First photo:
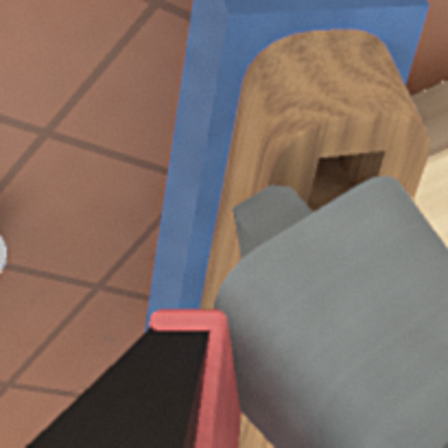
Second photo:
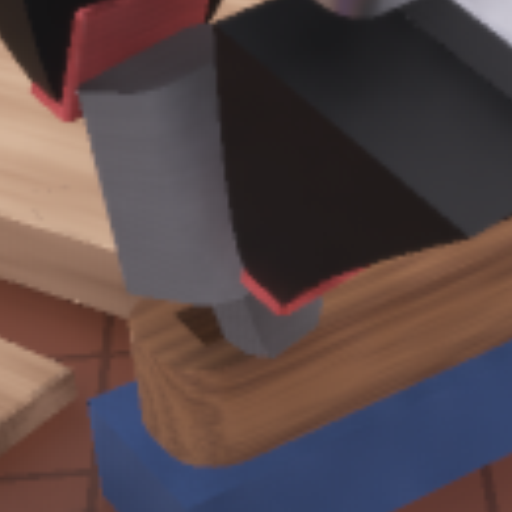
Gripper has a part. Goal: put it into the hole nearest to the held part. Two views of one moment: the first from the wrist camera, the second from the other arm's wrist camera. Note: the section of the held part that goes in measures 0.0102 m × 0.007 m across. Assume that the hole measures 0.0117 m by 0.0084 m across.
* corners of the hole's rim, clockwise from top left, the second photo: (172, 313), (253, 280), (288, 311), (206, 345)
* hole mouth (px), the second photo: (230, 312)
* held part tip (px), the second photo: (281, 340)
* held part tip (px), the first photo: (255, 218)
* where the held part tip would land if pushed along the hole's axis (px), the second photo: (283, 353)
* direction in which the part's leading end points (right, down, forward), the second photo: [0.30, 0.87, 0.39]
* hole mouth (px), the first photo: (343, 188)
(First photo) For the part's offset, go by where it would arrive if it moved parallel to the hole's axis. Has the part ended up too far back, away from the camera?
No
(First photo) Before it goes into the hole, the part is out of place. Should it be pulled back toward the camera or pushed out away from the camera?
Pushed out
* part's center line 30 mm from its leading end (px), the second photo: (194, 113)
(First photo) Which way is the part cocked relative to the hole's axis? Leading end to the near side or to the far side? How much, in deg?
0 degrees
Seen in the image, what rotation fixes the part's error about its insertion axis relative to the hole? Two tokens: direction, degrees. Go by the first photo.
clockwise 13
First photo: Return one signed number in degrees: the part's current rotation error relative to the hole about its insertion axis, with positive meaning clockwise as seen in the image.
-13
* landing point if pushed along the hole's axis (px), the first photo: (251, 204)
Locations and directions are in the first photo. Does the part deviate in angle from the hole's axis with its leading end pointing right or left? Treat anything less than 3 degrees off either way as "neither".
left
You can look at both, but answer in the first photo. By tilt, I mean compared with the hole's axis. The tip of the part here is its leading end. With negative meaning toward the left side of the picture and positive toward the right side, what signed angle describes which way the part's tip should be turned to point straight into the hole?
+19°
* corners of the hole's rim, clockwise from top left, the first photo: (318, 157), (386, 150), (366, 216), (301, 225)
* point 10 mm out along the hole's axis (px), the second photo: (222, 245)
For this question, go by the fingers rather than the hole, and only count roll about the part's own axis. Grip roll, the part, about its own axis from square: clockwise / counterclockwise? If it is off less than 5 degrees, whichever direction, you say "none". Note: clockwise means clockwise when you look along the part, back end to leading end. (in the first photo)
none
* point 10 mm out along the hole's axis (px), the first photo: (369, 257)
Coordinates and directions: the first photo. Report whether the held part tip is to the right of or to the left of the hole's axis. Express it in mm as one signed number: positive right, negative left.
-11
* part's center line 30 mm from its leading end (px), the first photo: (422, 419)
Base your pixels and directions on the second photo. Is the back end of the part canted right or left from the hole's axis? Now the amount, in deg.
left, 14 degrees
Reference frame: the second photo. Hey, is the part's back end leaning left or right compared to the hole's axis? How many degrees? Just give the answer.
left, 14 degrees
